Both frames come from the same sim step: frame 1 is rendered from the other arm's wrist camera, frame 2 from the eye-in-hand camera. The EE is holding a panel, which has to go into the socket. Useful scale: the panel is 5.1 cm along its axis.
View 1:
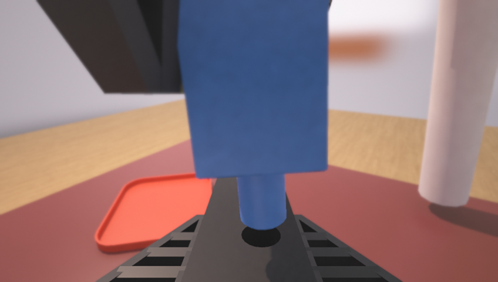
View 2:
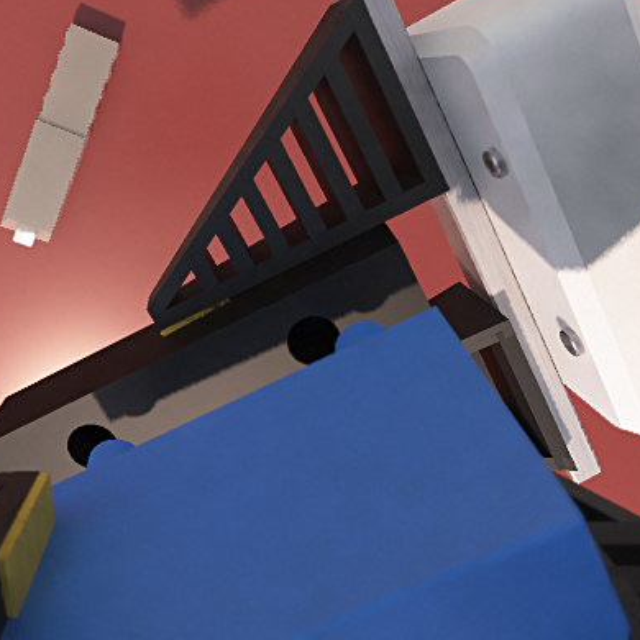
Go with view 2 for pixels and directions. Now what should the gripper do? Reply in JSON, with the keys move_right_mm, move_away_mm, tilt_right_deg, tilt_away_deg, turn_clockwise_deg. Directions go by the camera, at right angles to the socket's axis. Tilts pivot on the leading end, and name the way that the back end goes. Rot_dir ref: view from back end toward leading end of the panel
{"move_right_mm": -6.2, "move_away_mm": 4.6, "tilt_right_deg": -3, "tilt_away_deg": -3, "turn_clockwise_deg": -1}
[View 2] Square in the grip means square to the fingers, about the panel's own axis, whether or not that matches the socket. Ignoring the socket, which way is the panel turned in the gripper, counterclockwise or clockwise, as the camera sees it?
It's turned counterclockwise in the gripper.
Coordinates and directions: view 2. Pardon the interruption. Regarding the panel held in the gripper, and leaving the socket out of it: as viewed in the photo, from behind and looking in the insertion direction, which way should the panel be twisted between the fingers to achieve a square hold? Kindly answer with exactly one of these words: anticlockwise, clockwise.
clockwise
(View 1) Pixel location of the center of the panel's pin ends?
x=259, y=174
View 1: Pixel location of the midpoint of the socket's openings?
x=257, y=193
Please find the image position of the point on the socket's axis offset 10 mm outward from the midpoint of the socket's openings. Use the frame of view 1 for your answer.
x=257, y=163
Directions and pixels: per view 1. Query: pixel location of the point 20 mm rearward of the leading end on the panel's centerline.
x=255, y=103
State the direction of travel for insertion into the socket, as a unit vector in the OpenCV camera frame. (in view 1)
[0.00, 0.97, 0.23]
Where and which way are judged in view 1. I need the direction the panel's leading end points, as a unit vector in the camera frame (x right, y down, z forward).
[0.07, 0.97, 0.24]
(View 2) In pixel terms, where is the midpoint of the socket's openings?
x=200, y=395
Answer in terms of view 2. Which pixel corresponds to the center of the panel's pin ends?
x=237, y=403
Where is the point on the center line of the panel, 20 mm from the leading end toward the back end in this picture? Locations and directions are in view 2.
x=240, y=491
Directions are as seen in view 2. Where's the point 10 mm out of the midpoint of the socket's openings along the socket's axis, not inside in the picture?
x=195, y=427
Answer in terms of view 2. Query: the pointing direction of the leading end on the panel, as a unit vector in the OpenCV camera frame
[-0.04, -0.35, 0.94]
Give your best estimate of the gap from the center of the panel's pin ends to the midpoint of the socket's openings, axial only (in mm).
9
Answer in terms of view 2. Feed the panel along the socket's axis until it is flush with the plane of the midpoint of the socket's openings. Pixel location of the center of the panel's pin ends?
x=238, y=375
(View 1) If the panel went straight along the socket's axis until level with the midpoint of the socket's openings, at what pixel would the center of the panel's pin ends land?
x=259, y=204
